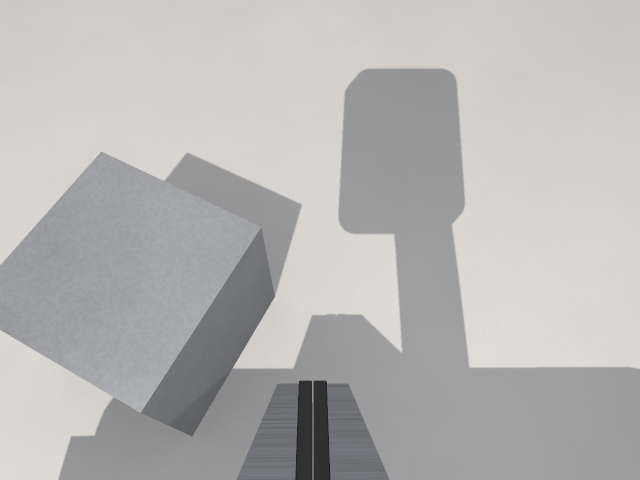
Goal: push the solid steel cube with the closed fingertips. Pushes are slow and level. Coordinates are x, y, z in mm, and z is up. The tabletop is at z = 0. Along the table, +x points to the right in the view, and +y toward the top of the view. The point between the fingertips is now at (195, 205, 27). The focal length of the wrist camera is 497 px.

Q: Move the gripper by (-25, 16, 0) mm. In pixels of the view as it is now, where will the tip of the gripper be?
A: (185, 319)

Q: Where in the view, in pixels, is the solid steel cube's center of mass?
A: (149, 301)

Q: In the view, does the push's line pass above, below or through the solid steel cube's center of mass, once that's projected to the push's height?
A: Through it

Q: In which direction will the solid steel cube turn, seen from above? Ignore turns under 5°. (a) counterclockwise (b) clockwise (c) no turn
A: c
